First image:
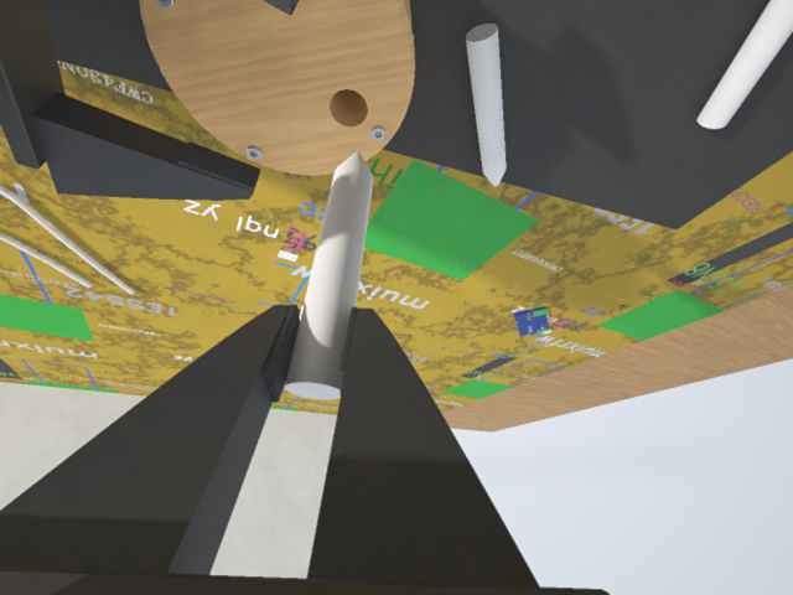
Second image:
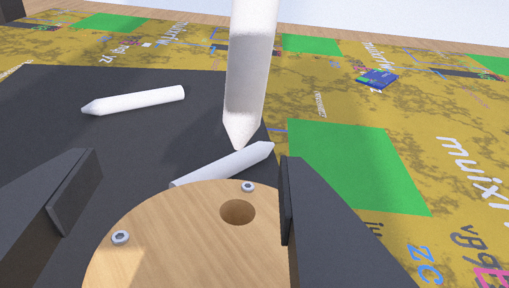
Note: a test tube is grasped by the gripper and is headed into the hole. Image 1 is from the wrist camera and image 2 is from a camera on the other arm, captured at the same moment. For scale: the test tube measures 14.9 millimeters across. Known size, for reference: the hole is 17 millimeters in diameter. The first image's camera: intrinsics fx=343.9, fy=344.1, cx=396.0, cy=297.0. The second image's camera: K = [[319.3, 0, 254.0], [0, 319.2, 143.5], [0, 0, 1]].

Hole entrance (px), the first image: (348, 109)
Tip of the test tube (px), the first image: (357, 156)
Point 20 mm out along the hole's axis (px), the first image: (346, 136)
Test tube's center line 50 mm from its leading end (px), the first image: (339, 254)
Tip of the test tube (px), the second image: (238, 147)
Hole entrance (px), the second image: (237, 211)
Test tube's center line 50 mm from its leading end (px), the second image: (252, 28)
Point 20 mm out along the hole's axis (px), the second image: (240, 178)
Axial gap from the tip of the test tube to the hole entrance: 32.9 mm
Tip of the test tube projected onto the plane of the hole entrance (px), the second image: (233, 204)
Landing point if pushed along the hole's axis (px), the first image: (360, 109)

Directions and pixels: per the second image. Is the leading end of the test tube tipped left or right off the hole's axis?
Left

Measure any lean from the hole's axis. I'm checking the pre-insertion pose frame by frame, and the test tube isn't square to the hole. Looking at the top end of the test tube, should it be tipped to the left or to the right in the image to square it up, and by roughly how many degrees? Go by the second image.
To the left, about 2°

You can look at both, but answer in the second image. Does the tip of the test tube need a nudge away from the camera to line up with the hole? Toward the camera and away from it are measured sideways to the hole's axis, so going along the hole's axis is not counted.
No

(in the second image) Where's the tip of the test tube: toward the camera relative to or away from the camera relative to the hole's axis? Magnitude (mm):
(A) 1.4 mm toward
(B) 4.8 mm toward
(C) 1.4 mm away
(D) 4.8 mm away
D

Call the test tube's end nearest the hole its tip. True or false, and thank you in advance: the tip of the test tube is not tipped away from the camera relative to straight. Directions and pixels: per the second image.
False

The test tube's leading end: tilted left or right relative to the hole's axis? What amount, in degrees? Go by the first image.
Right, 5 deg

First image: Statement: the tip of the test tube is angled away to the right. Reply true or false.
true
